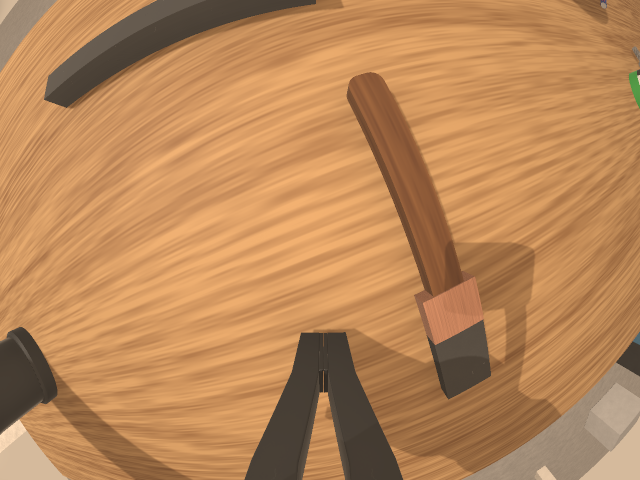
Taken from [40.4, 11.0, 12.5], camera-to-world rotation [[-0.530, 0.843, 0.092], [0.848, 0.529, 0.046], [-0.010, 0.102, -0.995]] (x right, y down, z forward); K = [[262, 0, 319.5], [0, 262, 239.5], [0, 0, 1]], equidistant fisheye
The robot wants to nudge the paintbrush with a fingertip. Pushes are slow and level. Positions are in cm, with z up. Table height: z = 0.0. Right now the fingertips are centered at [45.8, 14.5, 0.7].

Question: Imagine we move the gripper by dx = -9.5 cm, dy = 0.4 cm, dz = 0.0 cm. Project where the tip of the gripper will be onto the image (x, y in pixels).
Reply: [435, 186]

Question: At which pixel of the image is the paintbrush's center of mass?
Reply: [439, 270]

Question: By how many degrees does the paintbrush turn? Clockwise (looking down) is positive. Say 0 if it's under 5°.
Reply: 19

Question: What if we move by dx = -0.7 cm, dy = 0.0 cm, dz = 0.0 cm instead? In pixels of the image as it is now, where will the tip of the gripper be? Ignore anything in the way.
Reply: [330, 335]

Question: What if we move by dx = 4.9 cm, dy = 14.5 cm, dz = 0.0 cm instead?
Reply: [447, 460]

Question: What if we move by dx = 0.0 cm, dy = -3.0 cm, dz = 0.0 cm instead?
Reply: [270, 314]
